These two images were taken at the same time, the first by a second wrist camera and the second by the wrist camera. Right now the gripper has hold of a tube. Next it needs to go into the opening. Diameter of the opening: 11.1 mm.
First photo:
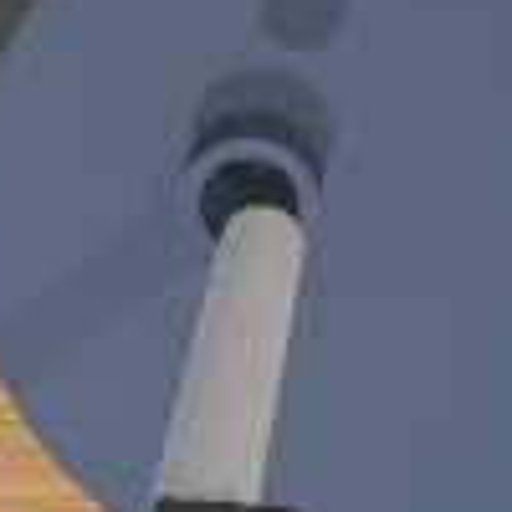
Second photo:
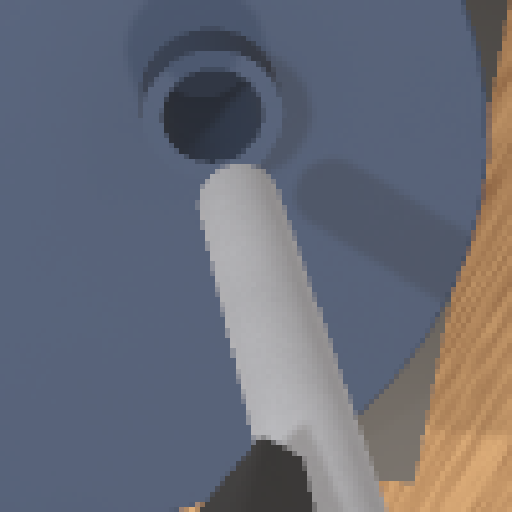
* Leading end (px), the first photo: [262, 245]
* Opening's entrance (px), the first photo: [249, 205]
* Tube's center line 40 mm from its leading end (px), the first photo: [216, 448]
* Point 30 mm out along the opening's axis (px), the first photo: [228, 342]
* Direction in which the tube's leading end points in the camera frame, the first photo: [0.12, -0.61, 0.79]
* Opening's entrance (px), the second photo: [212, 116]
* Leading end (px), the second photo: [238, 201]
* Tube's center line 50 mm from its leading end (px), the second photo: [307, 438]
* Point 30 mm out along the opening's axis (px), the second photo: [229, 225]
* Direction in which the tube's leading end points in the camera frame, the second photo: [-0.14, -0.57, 0.81]
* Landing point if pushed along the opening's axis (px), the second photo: [229, 146]
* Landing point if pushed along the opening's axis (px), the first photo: [271, 178]
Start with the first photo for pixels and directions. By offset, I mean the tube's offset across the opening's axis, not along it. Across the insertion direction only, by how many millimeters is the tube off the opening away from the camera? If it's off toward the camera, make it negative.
-4 mm
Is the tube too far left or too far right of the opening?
right
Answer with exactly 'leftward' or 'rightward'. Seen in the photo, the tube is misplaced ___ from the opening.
rightward
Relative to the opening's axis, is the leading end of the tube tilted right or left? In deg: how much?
Right, 2 degrees
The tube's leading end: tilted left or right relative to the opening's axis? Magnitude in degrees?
Right, 2 degrees
